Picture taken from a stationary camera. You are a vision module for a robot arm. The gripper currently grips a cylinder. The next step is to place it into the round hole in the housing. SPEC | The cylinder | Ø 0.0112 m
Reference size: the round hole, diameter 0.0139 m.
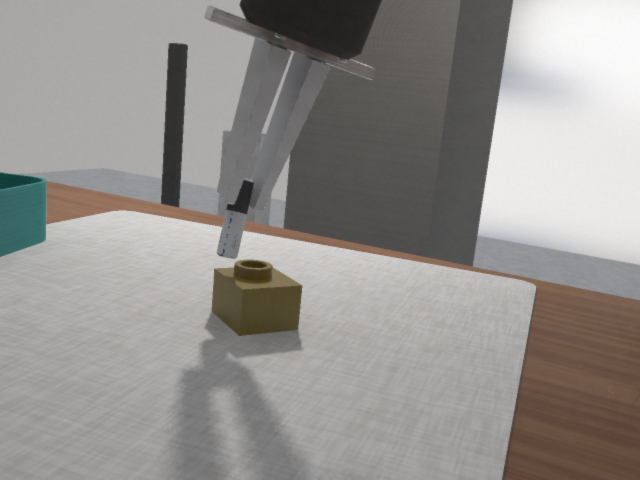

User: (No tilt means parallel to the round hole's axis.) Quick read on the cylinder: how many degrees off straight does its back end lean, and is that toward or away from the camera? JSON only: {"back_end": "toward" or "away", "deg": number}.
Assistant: {"back_end": "away", "deg": 13}

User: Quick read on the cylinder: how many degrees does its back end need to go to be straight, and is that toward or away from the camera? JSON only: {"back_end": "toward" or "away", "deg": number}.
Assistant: {"back_end": "toward", "deg": 13}

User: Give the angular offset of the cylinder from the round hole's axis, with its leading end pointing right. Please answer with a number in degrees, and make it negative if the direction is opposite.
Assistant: -8

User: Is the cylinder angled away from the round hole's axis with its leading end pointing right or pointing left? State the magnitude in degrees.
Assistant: Left, 8°

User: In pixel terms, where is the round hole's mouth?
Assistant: (253, 264)

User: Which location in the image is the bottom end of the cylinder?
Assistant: (226, 257)

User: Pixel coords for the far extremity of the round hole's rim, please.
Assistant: (253, 261)

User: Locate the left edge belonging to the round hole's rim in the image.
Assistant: (240, 263)

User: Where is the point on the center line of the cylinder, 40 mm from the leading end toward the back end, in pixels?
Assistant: (243, 183)

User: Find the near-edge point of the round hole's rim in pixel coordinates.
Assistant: (253, 267)

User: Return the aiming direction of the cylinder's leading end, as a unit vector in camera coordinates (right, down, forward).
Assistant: [-0.22, 0.98, -0.03]

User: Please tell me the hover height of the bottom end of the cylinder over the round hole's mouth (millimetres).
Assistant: 3.0 mm

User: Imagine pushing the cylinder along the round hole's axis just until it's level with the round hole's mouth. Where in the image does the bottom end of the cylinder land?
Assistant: (225, 263)

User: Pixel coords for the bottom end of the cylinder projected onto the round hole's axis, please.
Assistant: (254, 258)

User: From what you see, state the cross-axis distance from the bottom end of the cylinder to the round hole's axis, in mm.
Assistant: 14.7 mm
